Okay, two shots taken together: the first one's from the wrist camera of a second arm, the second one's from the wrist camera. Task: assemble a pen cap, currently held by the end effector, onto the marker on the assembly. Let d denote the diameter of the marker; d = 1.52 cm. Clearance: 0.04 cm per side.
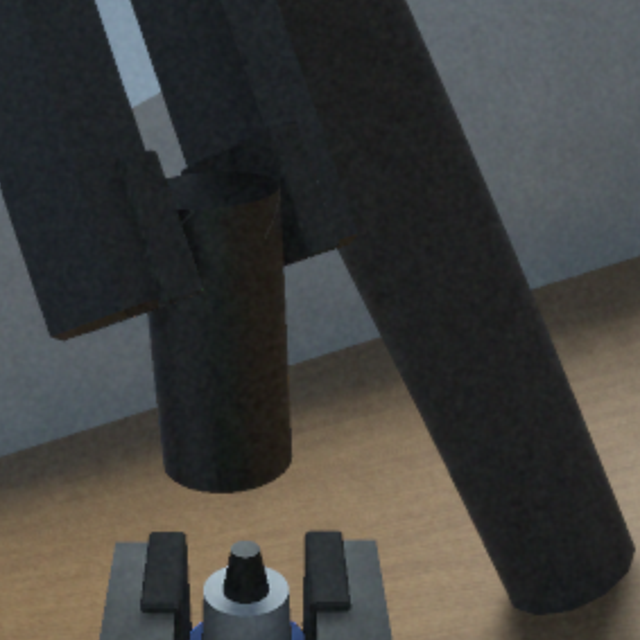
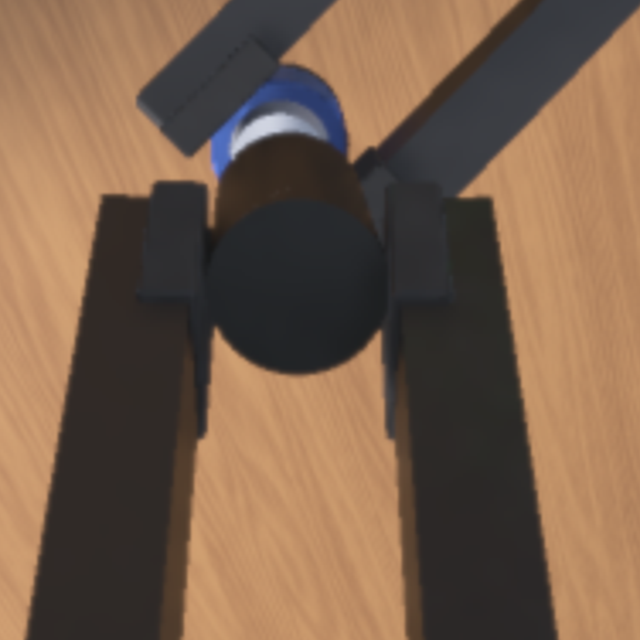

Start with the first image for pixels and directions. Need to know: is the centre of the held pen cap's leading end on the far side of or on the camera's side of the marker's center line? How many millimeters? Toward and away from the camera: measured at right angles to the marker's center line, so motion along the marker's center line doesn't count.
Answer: far side, 0.5 mm
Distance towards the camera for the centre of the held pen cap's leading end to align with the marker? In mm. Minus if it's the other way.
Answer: 0.5
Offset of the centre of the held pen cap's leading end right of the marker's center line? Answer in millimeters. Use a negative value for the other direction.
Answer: -2.4
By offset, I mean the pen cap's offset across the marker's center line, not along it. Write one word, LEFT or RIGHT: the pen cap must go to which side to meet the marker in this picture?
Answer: RIGHT
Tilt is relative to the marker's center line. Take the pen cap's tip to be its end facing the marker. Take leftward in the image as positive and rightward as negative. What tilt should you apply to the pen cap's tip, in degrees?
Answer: 3°
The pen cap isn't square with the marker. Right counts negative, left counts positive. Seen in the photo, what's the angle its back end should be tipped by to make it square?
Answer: -3°
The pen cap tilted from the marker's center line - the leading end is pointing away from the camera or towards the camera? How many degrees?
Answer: towards, 1 degree
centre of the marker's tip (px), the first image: (245, 548)
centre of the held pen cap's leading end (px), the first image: (227, 460)
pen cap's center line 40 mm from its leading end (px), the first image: (208, 199)
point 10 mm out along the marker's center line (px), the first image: (244, 494)
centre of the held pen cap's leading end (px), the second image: (289, 203)
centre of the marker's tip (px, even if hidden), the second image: (279, 169)
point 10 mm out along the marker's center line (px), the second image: (278, 181)
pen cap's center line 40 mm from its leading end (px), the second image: (298, 285)
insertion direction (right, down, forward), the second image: [-0.04, 0.00, 1.00]
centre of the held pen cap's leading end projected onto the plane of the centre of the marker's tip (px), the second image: (289, 184)
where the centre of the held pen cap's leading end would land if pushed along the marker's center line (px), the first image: (229, 547)
